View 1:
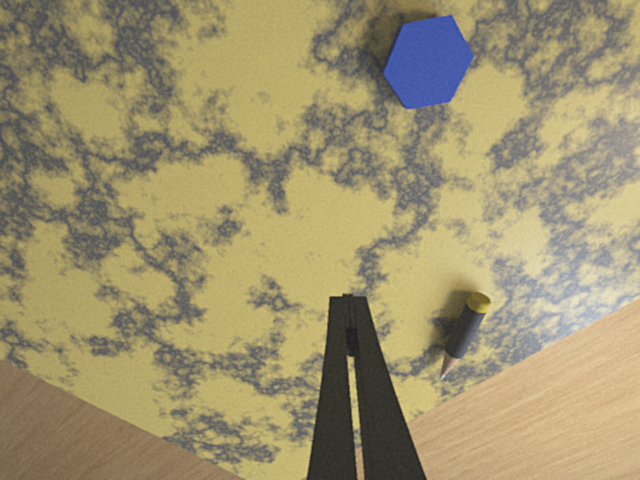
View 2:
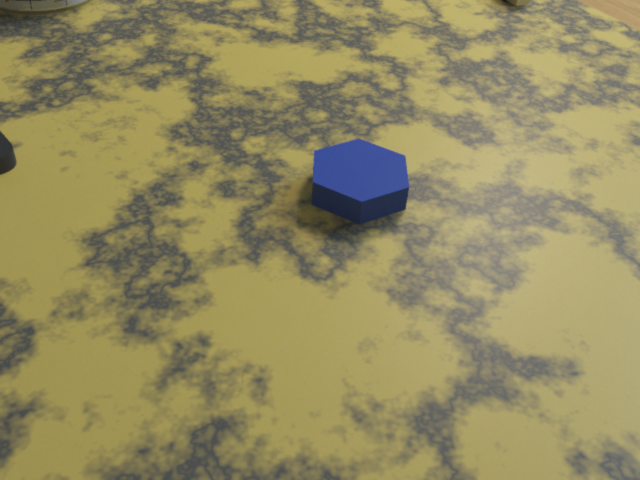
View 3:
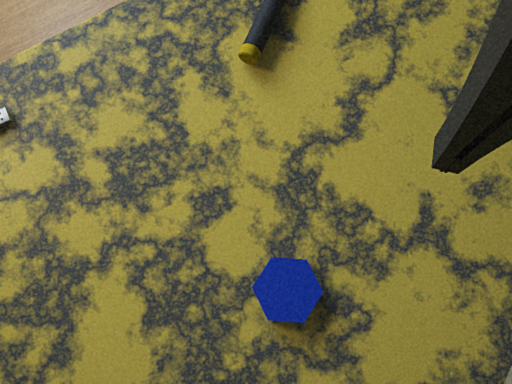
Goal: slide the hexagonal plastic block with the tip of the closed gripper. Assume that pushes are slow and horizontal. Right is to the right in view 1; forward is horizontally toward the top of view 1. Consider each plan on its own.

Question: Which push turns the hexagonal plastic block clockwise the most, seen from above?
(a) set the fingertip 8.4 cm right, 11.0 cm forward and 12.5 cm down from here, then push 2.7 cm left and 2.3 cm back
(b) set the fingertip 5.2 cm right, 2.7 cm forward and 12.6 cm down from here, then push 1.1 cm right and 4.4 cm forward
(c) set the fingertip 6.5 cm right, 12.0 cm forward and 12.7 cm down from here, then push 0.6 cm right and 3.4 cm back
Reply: (c)

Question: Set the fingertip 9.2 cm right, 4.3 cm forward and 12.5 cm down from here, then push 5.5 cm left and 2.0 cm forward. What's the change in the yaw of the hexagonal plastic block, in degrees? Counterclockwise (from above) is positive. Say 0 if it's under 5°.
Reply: -54

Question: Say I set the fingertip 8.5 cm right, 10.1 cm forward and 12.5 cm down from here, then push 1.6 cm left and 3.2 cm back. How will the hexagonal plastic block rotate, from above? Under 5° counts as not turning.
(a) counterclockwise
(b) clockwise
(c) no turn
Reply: b

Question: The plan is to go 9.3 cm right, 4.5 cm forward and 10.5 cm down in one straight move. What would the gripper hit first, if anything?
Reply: Nothing

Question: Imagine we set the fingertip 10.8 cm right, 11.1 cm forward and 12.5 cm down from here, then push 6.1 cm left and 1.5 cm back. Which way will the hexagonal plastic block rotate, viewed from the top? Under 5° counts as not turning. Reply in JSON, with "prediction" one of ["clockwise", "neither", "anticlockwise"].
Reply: {"prediction": "anticlockwise"}
